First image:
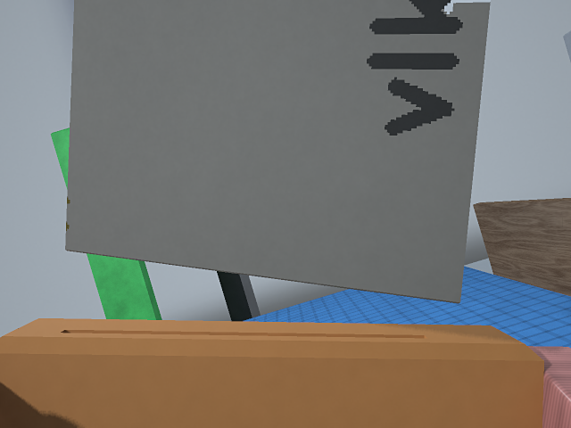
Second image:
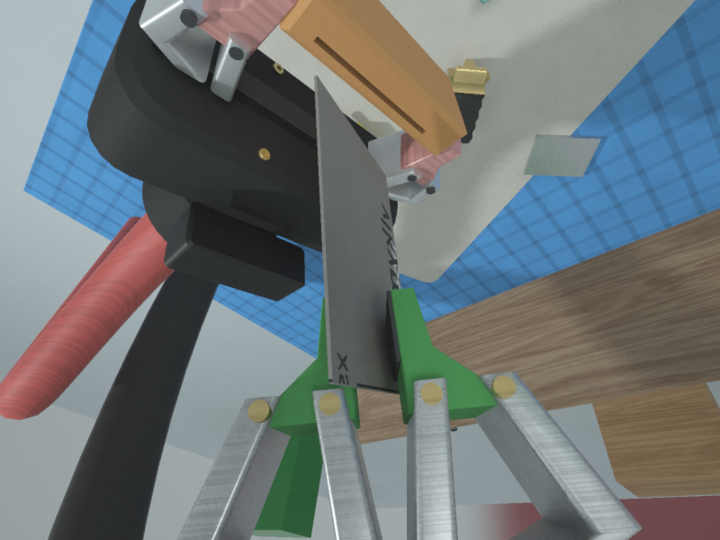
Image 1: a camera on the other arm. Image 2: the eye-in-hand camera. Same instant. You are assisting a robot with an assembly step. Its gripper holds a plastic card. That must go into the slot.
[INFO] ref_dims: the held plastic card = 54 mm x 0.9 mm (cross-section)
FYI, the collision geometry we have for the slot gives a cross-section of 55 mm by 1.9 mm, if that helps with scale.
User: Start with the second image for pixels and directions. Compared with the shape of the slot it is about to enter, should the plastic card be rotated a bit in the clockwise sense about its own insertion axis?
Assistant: No

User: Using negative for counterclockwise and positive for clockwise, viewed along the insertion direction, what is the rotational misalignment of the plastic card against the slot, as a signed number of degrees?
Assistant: +19°

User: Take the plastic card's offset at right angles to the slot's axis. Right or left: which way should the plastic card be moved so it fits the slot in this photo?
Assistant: right

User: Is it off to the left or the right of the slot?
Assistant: left

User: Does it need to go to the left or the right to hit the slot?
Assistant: right

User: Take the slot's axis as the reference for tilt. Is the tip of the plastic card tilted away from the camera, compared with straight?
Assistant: No

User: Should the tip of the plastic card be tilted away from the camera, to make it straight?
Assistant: Yes

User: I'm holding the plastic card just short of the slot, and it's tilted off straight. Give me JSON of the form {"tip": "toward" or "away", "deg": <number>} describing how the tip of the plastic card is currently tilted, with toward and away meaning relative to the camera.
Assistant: {"tip": "toward", "deg": 4}

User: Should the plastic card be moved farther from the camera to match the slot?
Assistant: No

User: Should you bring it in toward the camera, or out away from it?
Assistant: In toward the camera

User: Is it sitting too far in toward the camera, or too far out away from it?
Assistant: Too far out away from it

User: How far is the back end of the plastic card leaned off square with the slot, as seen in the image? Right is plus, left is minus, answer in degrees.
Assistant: -2°

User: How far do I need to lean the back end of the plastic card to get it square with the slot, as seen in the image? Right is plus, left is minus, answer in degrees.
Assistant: 2°

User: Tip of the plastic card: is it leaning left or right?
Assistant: Right.

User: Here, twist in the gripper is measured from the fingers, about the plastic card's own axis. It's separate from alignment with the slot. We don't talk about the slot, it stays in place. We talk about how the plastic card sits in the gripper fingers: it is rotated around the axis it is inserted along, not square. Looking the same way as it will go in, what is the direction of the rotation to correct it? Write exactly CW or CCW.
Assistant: CW
